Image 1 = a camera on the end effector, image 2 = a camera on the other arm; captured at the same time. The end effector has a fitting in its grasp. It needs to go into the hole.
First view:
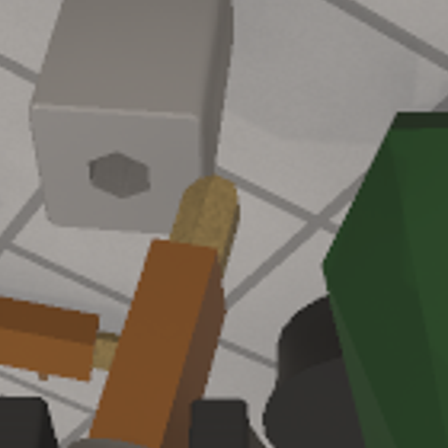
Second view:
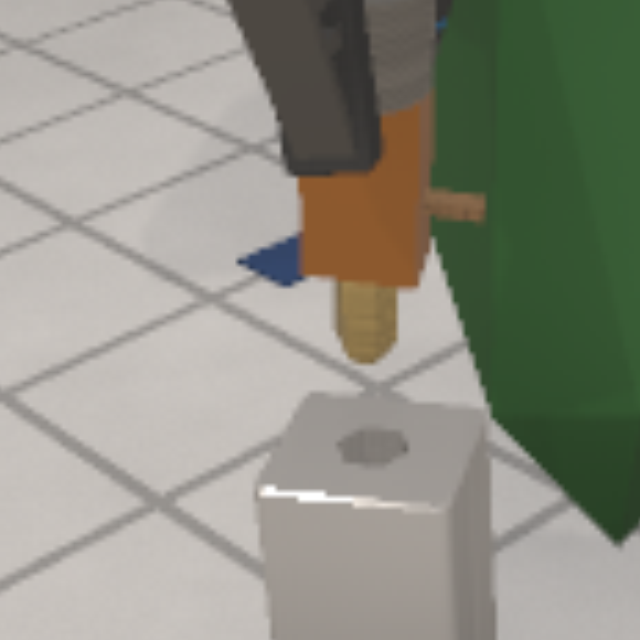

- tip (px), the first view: (217, 187)
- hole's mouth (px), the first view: (119, 175)
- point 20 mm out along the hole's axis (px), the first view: (90, 314)
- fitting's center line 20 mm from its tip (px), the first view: (171, 340)
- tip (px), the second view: (366, 351)
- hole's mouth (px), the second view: (372, 446)
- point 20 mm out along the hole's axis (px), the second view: (361, 278)
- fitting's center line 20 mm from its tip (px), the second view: (365, 201)
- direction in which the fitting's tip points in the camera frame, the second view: [-0.07, 0.77, 0.64]
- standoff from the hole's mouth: 4 mm
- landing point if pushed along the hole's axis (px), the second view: (368, 384)
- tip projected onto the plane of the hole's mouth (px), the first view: (221, 159)

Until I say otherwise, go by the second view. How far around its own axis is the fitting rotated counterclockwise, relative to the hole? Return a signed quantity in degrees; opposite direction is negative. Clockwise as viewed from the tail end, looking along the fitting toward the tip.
2.5

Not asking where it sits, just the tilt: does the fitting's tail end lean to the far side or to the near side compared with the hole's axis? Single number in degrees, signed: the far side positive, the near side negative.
-9.3

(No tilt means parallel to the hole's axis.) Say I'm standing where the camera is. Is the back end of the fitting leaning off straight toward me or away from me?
Toward

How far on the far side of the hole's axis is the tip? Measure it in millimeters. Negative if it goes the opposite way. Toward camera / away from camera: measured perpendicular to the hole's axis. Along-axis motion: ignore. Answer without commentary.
13

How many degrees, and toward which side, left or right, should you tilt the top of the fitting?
2.9 degrees, left

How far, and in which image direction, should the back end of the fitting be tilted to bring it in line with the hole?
2.9° to the left

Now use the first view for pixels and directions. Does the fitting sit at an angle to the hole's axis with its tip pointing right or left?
right

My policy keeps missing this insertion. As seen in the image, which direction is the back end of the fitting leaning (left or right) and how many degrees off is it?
Left, 7.0 degrees
